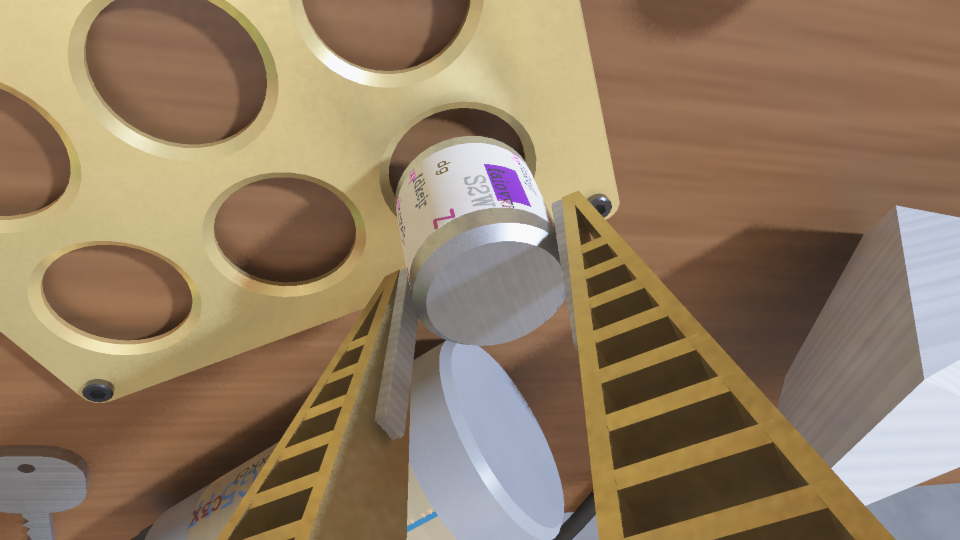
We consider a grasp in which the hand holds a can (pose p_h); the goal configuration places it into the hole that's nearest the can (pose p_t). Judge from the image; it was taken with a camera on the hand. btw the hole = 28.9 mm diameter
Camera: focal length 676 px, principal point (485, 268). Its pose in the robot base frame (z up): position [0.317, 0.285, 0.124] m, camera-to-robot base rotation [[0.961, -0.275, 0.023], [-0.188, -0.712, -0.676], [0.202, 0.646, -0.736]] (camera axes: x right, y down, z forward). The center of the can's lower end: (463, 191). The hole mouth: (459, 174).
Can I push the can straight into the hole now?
Yes. It's lined up and straight, so guide it straight in.

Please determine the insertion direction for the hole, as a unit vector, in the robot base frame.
[0.00, 0.00, -1.00]

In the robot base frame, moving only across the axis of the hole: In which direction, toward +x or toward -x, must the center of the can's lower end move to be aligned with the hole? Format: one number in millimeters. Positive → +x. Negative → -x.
0.3

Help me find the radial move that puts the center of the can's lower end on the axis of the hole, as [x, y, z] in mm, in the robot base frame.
[0.3, 0.0, 0.0]
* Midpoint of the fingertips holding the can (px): (484, 245)
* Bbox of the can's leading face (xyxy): [404, 140, 519, 238]
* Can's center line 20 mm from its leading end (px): (483, 254)
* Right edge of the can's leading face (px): (519, 174)
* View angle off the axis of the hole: 34°
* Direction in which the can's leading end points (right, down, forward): [-0.20, -0.64, 0.74]
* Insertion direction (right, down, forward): [-0.20, -0.65, 0.74]
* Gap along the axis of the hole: 6.2 mm
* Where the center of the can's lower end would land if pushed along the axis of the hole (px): (457, 175)
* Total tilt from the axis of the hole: 0°
